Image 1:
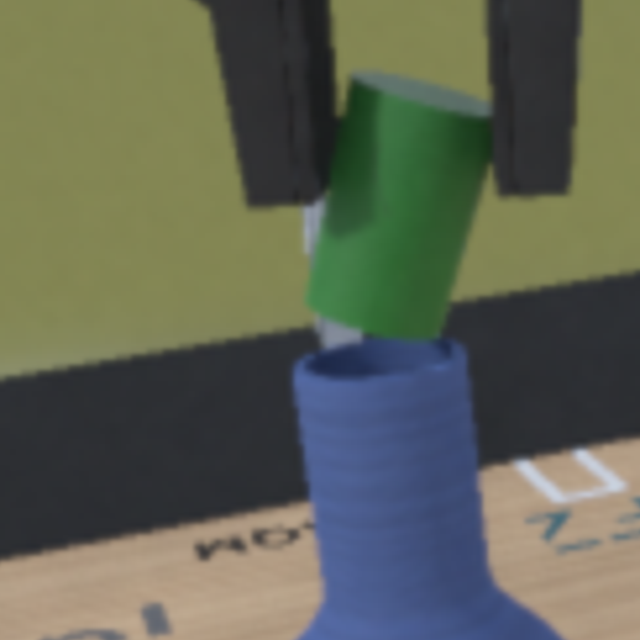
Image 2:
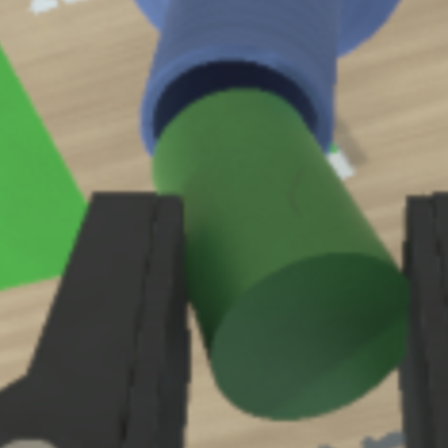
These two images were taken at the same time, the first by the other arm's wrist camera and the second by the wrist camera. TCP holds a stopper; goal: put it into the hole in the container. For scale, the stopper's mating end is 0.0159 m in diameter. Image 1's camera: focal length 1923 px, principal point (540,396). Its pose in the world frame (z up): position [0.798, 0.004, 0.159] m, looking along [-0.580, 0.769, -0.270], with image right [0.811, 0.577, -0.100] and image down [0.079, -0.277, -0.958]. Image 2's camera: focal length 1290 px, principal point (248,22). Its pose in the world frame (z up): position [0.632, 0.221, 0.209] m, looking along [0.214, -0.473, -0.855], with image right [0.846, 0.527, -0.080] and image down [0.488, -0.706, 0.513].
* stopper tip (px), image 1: (372,316)
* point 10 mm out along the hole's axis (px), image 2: (225,195)
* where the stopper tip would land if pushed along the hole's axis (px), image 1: (378,357)
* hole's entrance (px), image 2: (235,130)
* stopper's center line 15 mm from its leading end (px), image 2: (279,261)

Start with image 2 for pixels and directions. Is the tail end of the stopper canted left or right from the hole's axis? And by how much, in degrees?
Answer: 21° right

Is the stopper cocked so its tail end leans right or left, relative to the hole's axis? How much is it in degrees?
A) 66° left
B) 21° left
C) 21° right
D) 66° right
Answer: C
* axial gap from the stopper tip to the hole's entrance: 4.5 mm
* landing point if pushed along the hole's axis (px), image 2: (234,129)
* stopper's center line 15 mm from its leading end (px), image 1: (406,181)
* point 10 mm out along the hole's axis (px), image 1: (367,266)
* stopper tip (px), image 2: (230,158)
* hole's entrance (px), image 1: (378,357)
